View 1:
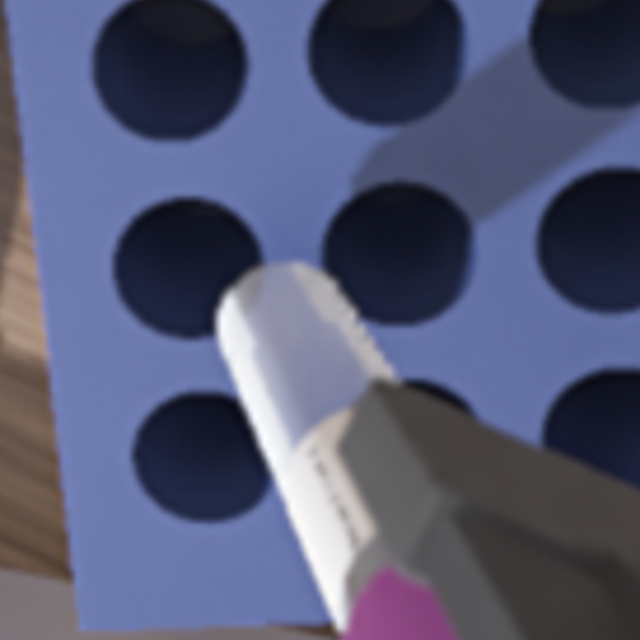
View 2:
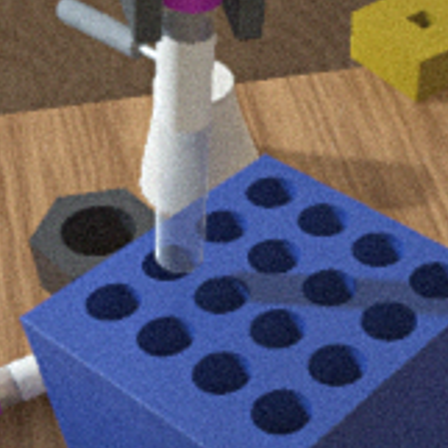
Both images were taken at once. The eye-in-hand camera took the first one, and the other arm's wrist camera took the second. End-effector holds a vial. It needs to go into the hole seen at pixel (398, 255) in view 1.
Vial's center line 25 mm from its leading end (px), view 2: (182, 177)
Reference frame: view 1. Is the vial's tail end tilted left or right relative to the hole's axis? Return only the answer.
Right
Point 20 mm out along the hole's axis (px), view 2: (211, 230)
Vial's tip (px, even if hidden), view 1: (282, 322)
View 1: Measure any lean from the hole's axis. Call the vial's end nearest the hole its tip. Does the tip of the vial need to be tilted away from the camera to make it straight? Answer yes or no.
no
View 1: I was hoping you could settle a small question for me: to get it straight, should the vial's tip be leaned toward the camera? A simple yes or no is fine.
Yes
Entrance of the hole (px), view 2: (221, 294)
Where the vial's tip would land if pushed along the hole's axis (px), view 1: (284, 291)
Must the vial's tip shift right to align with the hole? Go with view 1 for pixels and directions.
Yes
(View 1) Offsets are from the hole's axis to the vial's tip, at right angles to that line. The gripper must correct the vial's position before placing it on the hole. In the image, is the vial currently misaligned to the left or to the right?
To the left
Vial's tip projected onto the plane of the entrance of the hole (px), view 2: (184, 282)
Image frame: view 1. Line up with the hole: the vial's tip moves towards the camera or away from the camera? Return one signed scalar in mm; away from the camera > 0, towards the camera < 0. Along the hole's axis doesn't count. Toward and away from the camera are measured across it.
-3
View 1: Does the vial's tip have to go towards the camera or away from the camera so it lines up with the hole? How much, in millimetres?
3 mm towards
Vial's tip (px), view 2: (179, 258)
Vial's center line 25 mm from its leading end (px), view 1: (329, 410)
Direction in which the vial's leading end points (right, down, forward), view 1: [-0.03, -0.29, 0.96]
